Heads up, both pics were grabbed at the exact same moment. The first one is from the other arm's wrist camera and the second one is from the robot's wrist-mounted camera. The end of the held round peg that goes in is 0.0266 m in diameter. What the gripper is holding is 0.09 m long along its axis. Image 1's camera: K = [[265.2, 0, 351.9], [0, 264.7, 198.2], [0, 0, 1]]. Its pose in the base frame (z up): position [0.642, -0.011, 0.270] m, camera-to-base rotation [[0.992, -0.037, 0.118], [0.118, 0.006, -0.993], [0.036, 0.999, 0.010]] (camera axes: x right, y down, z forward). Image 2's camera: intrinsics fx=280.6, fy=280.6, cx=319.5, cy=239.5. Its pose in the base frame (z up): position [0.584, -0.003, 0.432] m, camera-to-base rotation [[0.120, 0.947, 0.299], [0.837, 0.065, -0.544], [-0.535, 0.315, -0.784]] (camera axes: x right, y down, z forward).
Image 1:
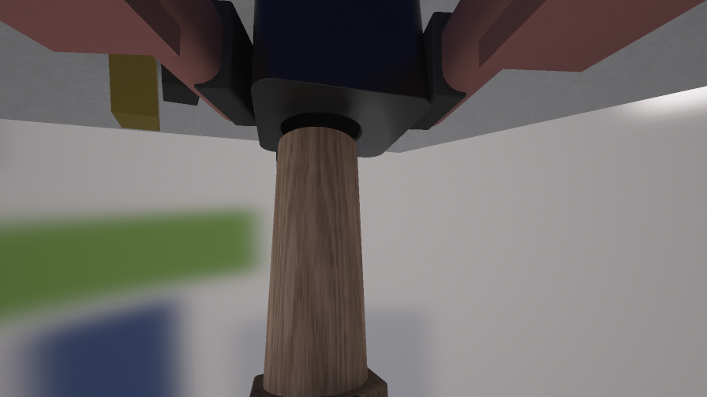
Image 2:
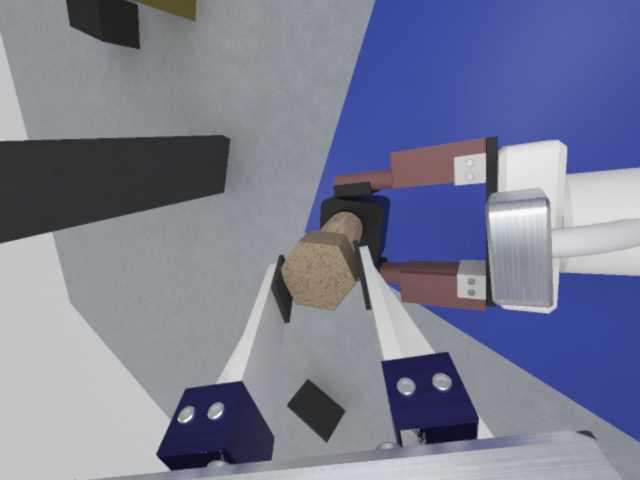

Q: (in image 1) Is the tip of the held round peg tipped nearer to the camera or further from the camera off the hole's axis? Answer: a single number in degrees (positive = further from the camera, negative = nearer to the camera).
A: 7.8
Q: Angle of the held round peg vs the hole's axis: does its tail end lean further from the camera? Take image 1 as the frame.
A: No
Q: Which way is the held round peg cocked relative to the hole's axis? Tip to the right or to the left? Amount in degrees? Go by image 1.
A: 1.0 degrees right
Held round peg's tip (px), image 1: (318, 149)
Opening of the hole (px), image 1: (320, 133)
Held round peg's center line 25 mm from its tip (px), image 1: (317, 219)
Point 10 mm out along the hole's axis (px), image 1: (321, 160)
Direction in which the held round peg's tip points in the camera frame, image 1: [-0.04, -0.95, 0.32]
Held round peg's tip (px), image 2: (344, 229)
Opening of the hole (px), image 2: (345, 228)
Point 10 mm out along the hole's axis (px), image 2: (341, 231)
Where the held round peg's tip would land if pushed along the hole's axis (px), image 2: (347, 226)
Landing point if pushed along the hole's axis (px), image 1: (318, 131)
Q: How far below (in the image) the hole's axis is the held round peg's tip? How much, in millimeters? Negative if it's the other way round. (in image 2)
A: -1
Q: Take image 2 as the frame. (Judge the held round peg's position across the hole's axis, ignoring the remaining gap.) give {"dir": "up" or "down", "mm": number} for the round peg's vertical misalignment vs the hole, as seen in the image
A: {"dir": "up", "mm": 1}
